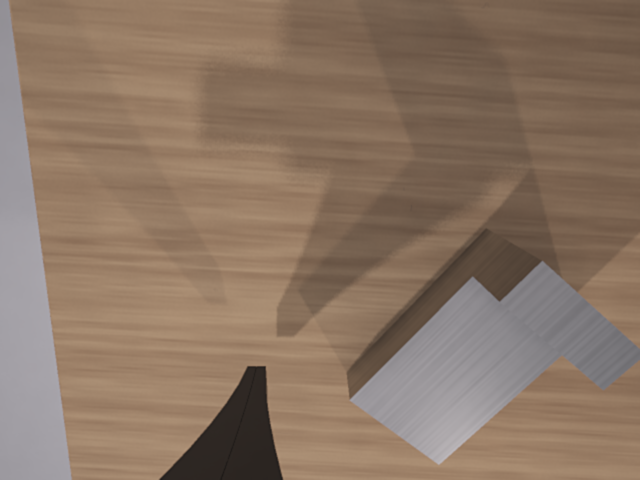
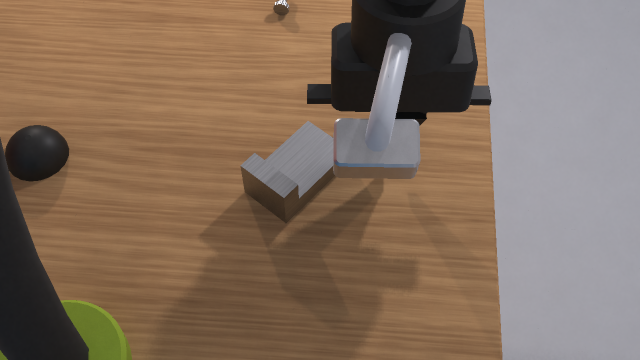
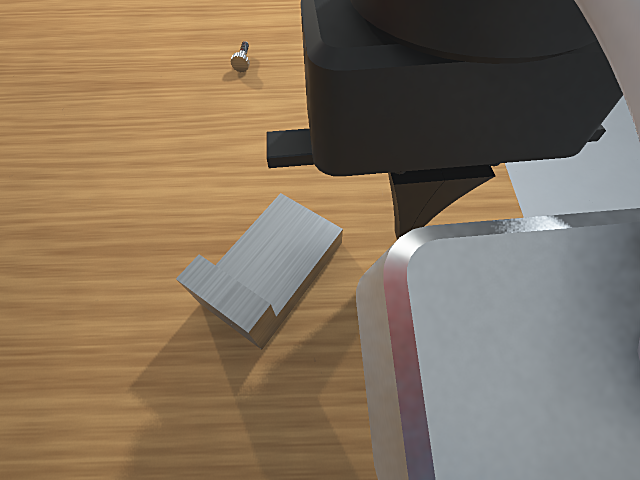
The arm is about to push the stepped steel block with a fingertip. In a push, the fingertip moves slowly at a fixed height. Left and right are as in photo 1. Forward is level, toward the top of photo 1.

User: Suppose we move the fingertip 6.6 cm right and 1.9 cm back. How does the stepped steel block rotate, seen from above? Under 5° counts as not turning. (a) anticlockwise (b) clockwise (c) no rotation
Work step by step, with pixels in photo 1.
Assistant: The push goes from (258, 376) to (441, 422).
In photo 1, it goes mostly right.
The center of mass is at (477, 343).
The push's line passes below the center of mass.
Pushing right, below the center of mass, turns it counterclockwise.
Answer: a

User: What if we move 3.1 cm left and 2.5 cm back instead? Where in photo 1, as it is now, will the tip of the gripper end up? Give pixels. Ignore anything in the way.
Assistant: (177, 434)

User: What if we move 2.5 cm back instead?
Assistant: (260, 435)

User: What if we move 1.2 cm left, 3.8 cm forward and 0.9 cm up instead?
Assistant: (210, 286)
